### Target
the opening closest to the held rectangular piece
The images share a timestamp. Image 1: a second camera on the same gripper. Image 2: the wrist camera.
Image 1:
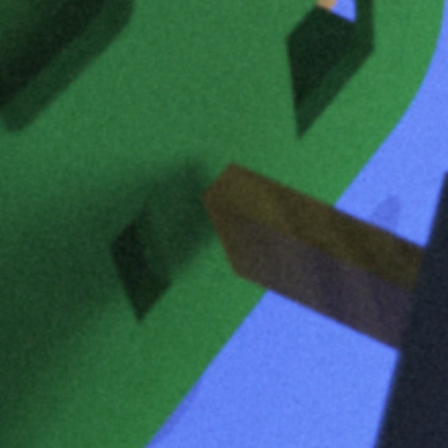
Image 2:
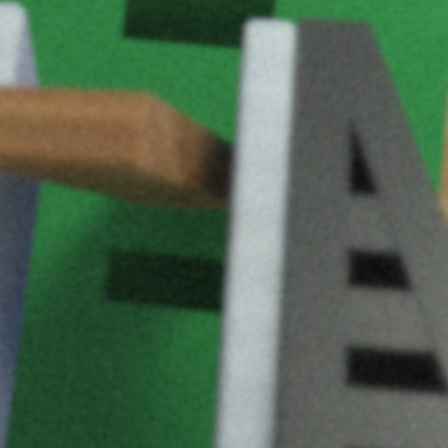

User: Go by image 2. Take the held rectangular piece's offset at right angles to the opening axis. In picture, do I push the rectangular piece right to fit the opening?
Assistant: No

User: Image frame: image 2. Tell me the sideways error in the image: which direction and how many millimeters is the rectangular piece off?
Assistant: Right, 2.6 mm

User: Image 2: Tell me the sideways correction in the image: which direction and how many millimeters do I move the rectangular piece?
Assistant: Left, 2.6 mm

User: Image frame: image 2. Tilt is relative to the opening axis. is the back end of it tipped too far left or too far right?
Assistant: left

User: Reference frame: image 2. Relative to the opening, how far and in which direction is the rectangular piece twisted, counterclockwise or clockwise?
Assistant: It's twisted 2° counterclockwise.

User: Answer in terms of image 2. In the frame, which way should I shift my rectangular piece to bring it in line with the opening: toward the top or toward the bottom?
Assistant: bottom
